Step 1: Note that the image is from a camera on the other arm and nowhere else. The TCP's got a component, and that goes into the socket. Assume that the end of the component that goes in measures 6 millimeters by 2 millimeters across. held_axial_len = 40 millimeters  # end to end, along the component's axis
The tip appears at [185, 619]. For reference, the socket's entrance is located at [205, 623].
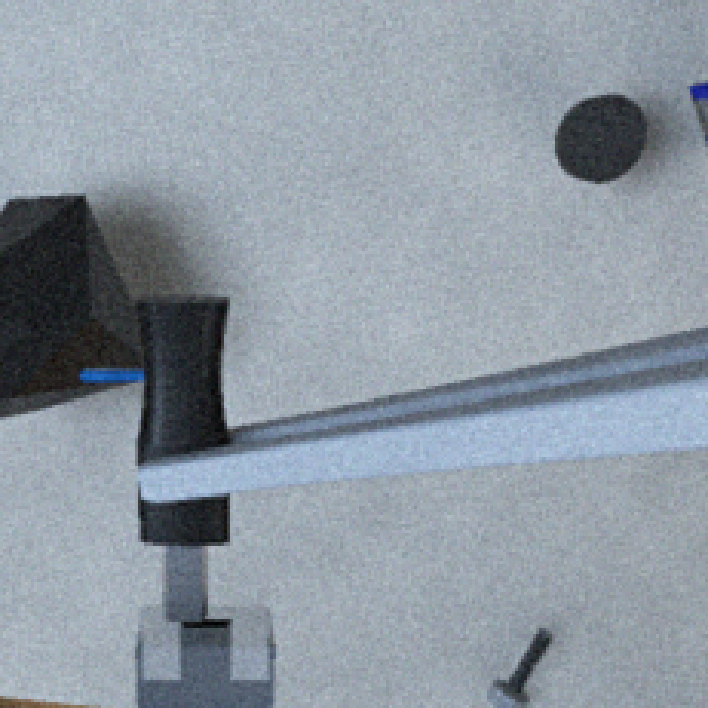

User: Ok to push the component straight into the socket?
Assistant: No. Twist the component 3° anticlockwise, as seen from its back end. Move the component 2.7 mm to the right and 1.0 mm toward the viewer. Then guide it straight in.
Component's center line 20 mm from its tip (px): [183, 470]
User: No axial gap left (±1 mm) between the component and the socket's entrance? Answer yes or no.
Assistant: Yes
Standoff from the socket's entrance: 0.2 mm
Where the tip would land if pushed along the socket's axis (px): [185, 621]
